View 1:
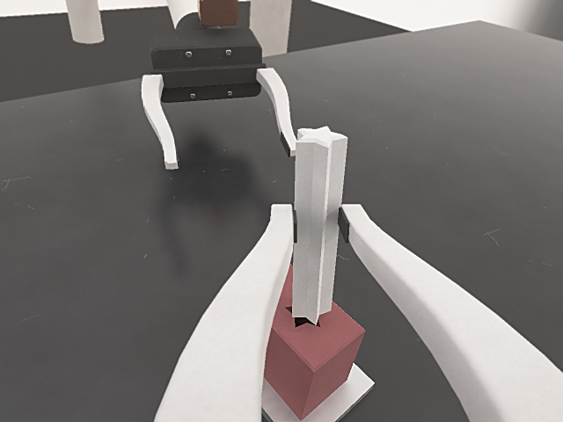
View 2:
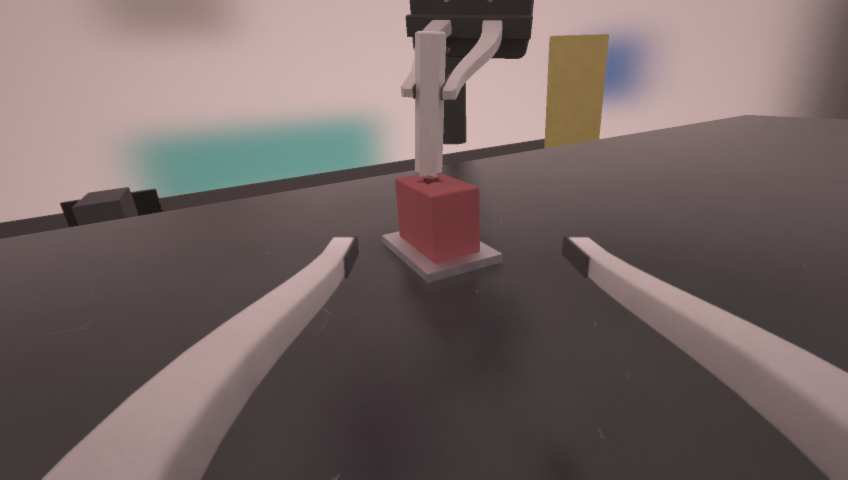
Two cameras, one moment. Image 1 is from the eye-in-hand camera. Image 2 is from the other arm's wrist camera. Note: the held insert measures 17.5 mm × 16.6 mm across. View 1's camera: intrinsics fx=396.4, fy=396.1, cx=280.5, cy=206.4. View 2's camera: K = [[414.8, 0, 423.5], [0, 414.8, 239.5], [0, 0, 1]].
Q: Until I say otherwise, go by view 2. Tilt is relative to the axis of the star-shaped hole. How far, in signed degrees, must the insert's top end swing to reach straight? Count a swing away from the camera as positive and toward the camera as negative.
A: +6.1°
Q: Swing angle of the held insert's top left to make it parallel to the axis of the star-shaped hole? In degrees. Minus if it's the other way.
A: 4.0
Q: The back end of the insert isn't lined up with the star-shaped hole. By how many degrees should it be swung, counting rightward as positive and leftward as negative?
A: -4.0°
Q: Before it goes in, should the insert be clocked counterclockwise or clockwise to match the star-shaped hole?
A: counterclockwise
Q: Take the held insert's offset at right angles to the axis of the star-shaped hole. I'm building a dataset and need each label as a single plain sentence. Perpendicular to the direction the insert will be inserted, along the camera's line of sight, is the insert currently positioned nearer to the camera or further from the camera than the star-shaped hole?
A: It is positioned further from the camera.
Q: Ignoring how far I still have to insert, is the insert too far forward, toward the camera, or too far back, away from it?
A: It's too far back.
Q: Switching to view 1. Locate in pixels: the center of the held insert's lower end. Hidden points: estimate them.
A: (309,310)
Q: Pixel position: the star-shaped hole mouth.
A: (305,312)
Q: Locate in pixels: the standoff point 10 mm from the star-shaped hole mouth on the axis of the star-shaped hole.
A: (308,298)
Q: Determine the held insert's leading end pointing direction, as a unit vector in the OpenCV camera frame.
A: [0.00, 0.84, 0.54]
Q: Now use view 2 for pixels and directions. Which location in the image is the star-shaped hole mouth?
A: (430,180)
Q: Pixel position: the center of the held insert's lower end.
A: (428,174)
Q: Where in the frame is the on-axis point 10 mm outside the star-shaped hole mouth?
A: (429,165)
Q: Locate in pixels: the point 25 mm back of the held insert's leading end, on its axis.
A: (429,135)
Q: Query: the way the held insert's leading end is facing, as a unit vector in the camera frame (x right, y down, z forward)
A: [-0.01, 0.88, 0.47]
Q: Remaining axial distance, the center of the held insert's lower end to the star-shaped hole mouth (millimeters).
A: 4 mm
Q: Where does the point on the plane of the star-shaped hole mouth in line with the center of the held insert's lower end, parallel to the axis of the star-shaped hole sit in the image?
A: (428,180)
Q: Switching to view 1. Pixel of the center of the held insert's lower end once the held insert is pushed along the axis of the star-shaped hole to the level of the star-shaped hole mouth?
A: (308,316)
